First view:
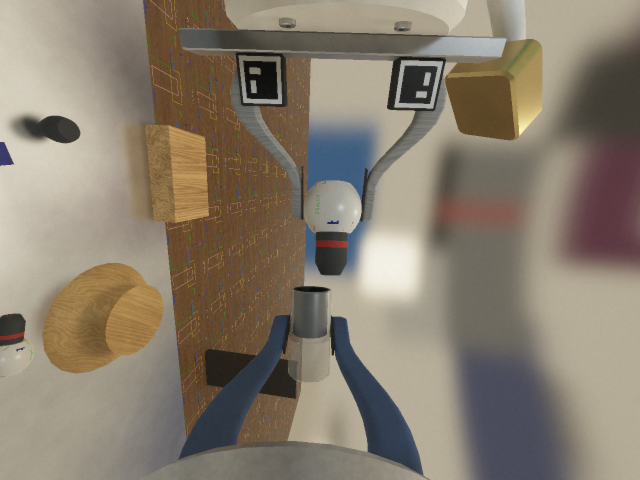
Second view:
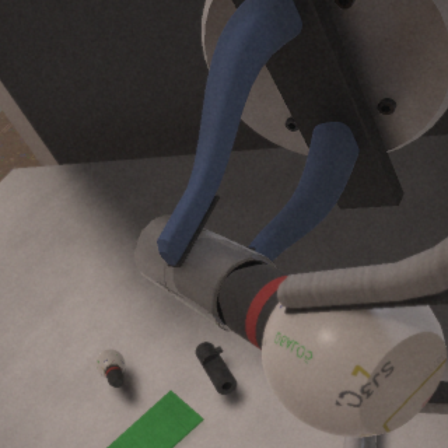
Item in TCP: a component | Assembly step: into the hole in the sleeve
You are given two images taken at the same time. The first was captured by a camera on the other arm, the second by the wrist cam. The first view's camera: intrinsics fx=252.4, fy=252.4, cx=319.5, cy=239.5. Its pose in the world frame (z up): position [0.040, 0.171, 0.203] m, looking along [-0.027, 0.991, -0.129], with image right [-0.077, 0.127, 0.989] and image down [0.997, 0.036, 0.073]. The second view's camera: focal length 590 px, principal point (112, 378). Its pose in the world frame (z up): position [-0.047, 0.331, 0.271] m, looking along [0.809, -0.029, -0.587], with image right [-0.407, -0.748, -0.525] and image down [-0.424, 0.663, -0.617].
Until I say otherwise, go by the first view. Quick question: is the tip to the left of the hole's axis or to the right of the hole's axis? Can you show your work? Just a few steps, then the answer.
Tip at (330, 274), hole at (311, 289)
Gap along the axis ≈ 6.8 mm
Pushed straight in, it lands at (330, 288)
Its miss has a component of 18.9 px right
Scale that way ≈ 2.08 px/mm
Offset = 18.9 / 2.08 = 9.1 mm
Answer: Right
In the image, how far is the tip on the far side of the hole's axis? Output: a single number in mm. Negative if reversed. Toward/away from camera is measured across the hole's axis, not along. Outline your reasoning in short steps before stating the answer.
The first view: tip at (330, 274), hole at (311, 289)
The second view: tip at (237, 290), hole at (246, 295)
Let g be the gap along the axis, d the offset away from the first view's camera, and s the offset to the right in the first view
s ≈ 9.1 mm
In the first view it looks 7.1 mm out along the axis: 0.99 g + 0.16 d - 0.01 s = 7.1
In the second view it looks 0.2 mm across the axis (down is positive): 0.96 d - 0.3 s = 0.2
Solving: g = 6.8 mm, d = 3.1 mm
Answer: 3.1
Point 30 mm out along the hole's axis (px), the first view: (313, 226)
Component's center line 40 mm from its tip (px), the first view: (332, 193)
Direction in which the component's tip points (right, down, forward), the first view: [-0.03, 1.00, -0.03]
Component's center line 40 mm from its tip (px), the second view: (384, 373)
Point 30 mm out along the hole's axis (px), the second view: (340, 347)
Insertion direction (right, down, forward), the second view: [-0.43, -0.45, 0.78]
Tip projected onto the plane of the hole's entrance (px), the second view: (219, 280)
